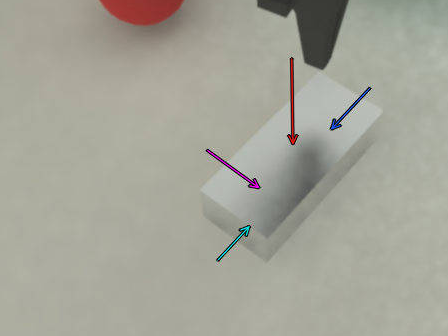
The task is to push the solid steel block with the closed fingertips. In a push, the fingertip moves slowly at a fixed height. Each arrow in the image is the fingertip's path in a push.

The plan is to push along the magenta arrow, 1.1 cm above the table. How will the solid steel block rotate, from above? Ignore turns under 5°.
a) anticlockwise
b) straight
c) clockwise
a
